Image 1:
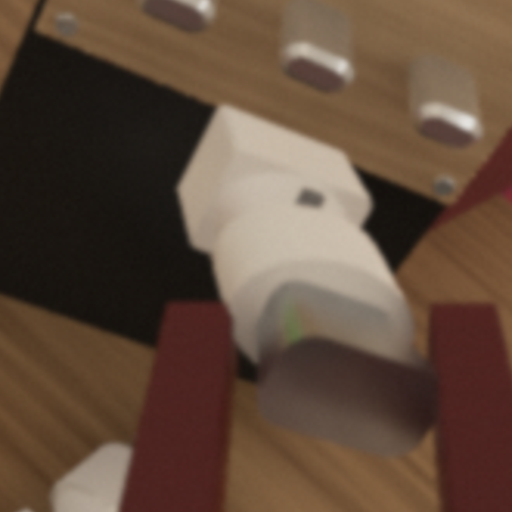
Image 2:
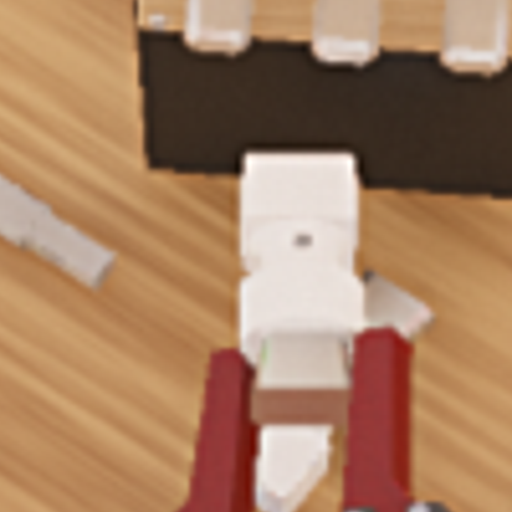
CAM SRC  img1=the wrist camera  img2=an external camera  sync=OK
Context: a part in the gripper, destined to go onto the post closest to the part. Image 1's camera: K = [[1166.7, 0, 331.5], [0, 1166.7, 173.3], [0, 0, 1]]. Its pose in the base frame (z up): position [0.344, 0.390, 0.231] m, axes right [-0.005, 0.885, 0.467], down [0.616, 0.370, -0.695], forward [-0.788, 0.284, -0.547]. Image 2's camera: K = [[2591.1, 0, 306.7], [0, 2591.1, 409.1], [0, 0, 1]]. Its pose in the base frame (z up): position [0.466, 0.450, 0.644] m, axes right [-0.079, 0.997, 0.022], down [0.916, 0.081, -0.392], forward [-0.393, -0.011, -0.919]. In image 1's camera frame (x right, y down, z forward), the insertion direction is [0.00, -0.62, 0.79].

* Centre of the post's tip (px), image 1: (316, 73)
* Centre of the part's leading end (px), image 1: (262, 172)
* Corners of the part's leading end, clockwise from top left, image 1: (220, 102), (346, 153), (301, 237), (175, 192)
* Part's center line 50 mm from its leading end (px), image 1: (322, 321)
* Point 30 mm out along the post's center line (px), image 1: (313, 166)
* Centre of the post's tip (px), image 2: (344, 56)
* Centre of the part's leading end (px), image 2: (297, 183)
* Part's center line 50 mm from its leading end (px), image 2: (303, 343)
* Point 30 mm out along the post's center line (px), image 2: (335, 168)
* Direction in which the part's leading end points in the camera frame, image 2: [-0.03, -0.76, 0.65]
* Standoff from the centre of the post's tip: 32.7 mm
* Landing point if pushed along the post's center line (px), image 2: (309, 61)
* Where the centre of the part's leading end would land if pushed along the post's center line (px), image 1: (270, 70)
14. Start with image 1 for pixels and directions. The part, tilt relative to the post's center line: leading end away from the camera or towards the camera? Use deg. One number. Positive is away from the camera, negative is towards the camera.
14
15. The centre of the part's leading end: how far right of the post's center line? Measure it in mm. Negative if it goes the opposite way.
-9.0
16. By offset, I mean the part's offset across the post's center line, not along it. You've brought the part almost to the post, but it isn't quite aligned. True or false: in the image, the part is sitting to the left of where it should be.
True
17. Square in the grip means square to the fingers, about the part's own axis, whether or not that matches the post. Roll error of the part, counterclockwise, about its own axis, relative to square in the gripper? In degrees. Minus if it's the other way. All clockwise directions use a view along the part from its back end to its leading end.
-28
